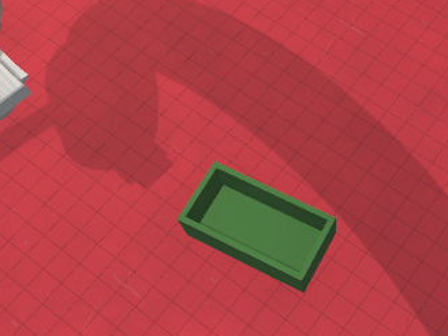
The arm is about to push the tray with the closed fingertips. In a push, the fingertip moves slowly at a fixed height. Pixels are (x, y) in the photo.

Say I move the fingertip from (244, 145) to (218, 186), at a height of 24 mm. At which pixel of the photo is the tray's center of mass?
(259, 228)

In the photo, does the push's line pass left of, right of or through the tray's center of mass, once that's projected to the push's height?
Left of it

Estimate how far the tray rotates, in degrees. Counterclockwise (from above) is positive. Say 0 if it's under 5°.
18
